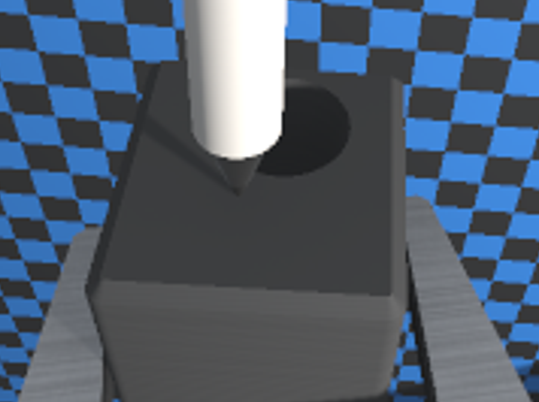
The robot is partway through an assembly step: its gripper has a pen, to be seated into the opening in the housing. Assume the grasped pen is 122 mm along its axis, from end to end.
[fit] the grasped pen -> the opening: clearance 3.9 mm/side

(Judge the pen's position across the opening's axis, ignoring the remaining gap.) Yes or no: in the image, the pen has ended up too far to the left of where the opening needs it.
Yes
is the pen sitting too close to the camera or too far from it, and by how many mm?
too close to the camera, 11.4 mm
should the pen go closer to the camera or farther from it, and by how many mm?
farther from the camera, 11.4 mm
